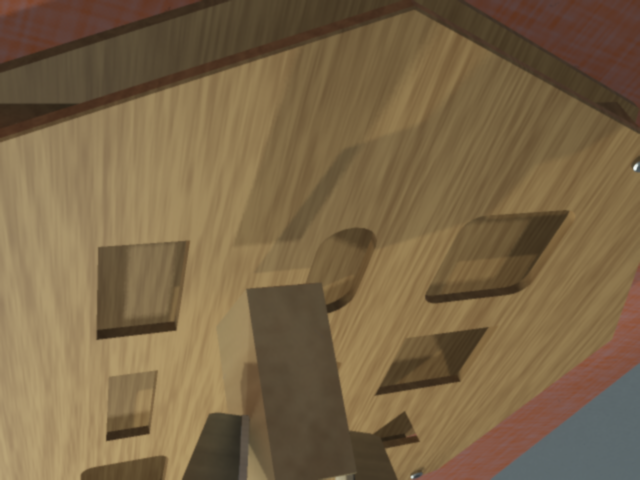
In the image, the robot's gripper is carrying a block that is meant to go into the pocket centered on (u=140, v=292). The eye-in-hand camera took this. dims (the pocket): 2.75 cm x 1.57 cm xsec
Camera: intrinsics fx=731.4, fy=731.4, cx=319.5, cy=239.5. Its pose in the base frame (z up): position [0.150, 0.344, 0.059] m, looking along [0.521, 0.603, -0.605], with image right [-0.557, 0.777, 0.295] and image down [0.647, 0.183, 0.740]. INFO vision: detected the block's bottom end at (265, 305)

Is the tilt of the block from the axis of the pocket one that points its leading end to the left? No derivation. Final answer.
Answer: No
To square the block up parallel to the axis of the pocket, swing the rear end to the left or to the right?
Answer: Right
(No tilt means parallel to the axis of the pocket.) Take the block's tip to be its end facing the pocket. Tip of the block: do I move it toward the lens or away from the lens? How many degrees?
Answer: Away from the lens, 21.0°
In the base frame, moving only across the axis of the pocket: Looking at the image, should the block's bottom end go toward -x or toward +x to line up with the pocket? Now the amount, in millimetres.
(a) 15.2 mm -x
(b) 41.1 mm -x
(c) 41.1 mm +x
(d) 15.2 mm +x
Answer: d
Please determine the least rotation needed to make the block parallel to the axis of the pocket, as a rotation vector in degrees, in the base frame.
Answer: [7, -21, 0]
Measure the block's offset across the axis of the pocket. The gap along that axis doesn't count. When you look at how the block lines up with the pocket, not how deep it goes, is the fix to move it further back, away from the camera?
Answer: Yes
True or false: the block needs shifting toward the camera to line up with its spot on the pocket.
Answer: False
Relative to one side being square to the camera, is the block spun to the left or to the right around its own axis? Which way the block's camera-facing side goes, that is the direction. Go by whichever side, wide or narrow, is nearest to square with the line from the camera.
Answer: Right
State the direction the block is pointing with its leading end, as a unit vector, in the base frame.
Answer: [-0.35, -0.12, -0.93]
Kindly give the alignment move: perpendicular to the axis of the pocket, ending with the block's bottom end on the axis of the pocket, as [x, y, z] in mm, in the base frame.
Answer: [15.2, -15.0, 0.0]
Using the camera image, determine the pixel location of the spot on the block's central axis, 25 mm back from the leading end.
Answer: (288, 449)
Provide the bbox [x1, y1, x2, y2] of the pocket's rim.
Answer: [96, 240, 190, 340]
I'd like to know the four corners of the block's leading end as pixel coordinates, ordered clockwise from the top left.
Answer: (246, 288), (321, 281), (281, 319), (216, 325)
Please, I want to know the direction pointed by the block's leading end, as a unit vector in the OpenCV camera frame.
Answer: [-0.18, -0.94, 0.30]
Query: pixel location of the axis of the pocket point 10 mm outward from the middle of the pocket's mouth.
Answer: (149, 336)
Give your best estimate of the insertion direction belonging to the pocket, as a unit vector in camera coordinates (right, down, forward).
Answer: [-0.29, -0.74, 0.60]
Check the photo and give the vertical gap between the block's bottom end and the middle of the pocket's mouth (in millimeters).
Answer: 12.0 mm
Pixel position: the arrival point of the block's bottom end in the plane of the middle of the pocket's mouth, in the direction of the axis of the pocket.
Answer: (249, 254)
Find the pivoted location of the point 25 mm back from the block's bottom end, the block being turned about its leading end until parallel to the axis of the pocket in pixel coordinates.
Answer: (305, 431)
